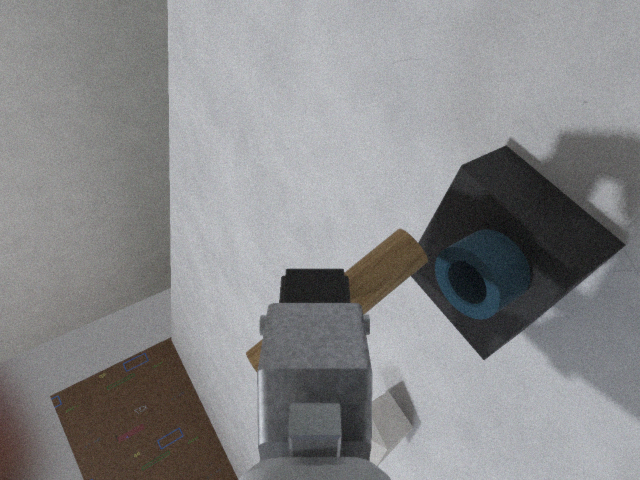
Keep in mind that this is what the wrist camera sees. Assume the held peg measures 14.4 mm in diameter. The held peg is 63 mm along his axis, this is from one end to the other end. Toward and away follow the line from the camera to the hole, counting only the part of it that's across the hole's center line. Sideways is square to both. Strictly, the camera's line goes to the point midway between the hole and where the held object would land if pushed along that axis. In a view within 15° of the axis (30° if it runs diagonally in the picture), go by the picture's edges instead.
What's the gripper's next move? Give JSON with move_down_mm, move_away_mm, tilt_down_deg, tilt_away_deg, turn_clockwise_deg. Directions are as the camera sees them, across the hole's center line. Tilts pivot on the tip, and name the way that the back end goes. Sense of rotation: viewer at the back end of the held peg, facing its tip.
{"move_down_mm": 18.5, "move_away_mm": -6.9, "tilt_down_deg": -10, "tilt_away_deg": -21, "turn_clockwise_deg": 0}

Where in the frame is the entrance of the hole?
[465, 283]

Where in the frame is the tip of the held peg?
[412, 245]

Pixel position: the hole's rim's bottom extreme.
[478, 304]

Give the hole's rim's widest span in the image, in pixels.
49 px

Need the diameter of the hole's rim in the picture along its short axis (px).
31 px

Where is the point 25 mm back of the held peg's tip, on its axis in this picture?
[353, 293]

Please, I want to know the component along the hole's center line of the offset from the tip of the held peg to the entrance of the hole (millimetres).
4.5 mm

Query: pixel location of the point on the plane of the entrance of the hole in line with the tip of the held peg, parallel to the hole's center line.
[422, 240]

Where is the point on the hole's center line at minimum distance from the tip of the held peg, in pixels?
[455, 289]

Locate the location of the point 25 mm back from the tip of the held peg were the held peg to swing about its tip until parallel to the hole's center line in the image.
[352, 277]
